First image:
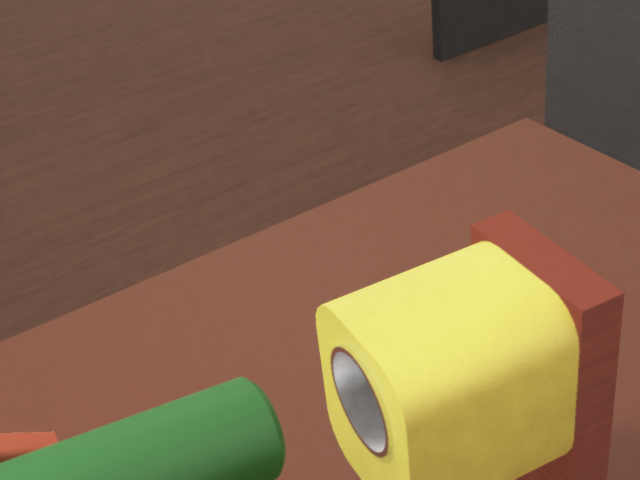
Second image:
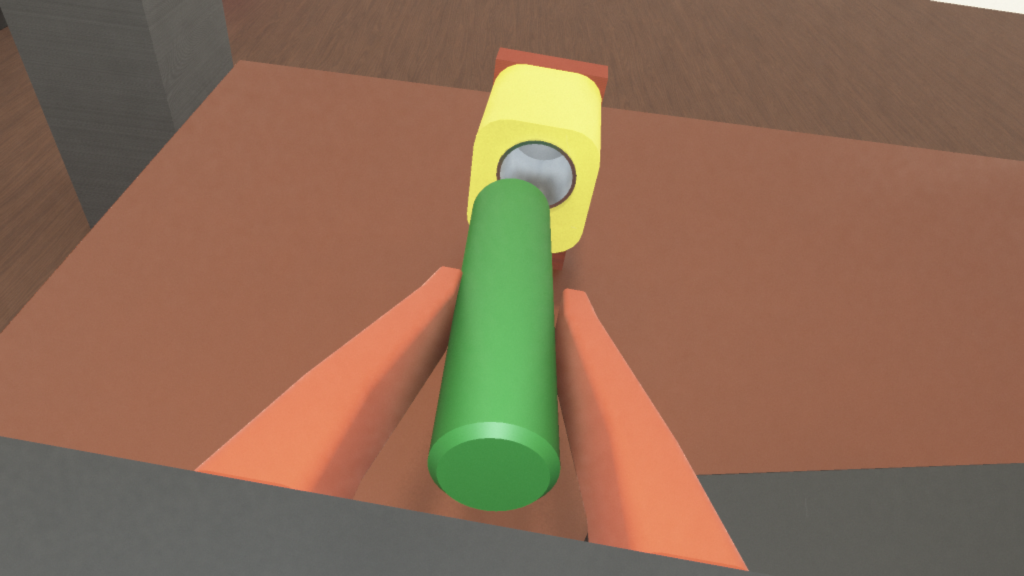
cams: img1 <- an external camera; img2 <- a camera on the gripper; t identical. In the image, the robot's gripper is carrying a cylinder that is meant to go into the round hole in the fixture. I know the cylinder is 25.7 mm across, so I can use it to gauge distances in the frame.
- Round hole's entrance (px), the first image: (358,401)
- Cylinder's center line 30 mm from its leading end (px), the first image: (147,470)
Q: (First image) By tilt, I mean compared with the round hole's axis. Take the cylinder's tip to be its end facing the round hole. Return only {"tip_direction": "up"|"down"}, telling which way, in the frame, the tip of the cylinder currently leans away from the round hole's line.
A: {"tip_direction": "down"}
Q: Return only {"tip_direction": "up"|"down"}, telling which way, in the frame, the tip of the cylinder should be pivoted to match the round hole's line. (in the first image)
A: {"tip_direction": "up"}
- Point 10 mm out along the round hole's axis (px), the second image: (533,191)
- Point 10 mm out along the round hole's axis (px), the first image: (321,417)
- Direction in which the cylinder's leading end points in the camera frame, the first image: [0.86, -0.26, 0.44]
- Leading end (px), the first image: (263,425)
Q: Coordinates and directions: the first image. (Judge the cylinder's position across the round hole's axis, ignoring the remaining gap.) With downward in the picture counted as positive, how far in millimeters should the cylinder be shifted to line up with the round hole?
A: +4.0 mm
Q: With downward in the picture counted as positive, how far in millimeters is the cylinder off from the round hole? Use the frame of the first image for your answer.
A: -4.0 mm
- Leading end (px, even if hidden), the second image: (511,211)
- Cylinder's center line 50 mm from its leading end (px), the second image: (505,300)
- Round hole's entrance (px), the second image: (536,176)
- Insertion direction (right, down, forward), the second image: [0.12, -0.65, 0.75]
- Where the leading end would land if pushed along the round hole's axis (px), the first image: (346,389)
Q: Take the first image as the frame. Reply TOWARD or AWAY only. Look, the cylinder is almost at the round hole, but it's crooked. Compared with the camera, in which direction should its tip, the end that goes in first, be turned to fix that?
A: TOWARD
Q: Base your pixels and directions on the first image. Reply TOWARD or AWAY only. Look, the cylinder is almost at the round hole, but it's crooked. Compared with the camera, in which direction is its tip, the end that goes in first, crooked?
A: AWAY
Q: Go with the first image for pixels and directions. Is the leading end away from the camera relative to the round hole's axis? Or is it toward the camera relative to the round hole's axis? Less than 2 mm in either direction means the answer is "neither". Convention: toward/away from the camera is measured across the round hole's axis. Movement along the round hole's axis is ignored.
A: Away
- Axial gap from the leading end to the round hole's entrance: 22.7 mm
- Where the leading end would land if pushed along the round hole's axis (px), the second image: (518,175)
